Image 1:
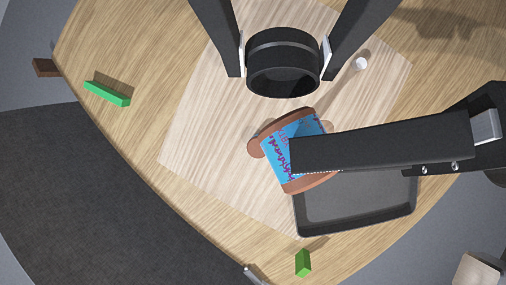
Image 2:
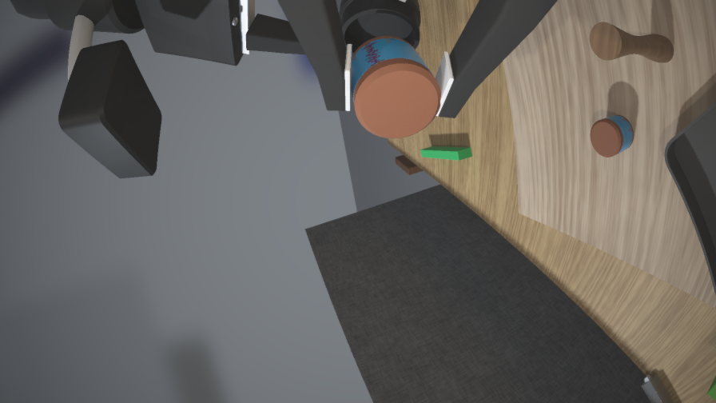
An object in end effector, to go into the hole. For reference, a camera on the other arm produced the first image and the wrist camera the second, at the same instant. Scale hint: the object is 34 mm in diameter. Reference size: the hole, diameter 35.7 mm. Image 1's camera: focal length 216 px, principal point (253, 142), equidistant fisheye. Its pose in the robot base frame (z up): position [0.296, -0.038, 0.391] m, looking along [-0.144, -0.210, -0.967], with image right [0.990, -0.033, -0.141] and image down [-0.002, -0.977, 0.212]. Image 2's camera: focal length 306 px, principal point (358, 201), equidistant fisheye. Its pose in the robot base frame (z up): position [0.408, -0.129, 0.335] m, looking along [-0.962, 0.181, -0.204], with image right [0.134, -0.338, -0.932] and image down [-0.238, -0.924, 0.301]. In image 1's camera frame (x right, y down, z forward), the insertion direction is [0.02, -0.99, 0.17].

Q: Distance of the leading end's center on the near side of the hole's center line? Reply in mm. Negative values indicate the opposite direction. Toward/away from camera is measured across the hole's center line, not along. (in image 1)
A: -2
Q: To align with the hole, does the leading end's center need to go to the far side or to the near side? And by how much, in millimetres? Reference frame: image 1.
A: 2 mm to the near side
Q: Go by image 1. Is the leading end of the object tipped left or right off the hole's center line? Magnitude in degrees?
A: 27 degrees left
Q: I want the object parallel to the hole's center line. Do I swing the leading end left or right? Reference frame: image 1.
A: right
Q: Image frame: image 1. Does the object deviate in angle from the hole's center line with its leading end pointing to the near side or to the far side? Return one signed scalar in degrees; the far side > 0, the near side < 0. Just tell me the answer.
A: -4
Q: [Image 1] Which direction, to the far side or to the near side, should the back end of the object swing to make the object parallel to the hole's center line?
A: near side
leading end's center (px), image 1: (284, 120)
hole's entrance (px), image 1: (283, 85)
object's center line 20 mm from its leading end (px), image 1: (301, 154)
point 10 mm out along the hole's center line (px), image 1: (283, 102)
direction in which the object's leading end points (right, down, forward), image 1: [-0.45, -0.88, 0.15]
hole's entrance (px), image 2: (379, 38)
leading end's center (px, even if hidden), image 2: (384, 68)
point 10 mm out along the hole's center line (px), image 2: (380, 52)
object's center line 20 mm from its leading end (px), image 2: (392, 87)
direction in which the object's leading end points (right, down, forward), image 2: [-0.10, -0.75, 0.65]
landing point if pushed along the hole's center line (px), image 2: (384, 39)
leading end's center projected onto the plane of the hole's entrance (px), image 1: (283, 87)
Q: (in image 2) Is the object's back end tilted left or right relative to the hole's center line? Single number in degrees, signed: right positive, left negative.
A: 9
